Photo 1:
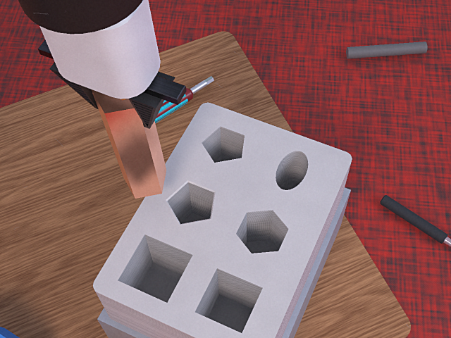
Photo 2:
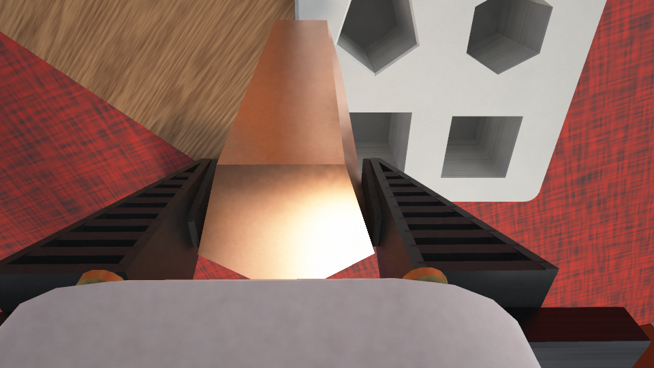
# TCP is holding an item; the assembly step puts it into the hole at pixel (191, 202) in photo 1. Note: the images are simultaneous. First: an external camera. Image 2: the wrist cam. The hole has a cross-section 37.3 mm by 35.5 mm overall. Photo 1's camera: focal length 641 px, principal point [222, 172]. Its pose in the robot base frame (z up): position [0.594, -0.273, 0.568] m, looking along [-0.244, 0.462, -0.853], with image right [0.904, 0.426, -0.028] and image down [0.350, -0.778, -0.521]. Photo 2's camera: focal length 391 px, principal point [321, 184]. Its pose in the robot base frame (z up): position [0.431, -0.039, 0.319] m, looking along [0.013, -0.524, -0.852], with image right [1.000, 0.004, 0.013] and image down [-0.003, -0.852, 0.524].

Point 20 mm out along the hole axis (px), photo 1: [190, 189]
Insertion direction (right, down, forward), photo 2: [-0.01, -0.52, 0.85]
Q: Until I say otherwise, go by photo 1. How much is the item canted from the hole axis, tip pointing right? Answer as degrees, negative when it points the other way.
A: 1
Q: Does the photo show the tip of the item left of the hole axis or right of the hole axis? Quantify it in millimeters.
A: Left, 30.9 mm
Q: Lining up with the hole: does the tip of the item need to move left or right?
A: Right
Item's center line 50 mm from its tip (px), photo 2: [297, 101]
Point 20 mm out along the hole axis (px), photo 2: [384, 39]
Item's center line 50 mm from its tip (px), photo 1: [135, 145]
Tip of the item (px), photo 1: [146, 180]
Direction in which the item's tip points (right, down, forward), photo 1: [0.04, 0.49, 0.87]
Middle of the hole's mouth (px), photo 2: [378, 30]
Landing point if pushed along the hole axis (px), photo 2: [303, 44]
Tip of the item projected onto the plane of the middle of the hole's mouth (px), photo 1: [149, 193]
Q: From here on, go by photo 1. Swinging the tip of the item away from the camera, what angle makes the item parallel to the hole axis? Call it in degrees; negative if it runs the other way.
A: -2
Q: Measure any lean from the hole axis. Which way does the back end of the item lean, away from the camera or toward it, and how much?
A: Toward the camera, 2 degrees.
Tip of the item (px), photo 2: [301, 55]
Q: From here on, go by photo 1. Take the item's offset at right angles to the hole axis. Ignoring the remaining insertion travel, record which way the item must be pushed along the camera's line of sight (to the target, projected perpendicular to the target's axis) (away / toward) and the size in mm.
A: Toward, 15.7 mm
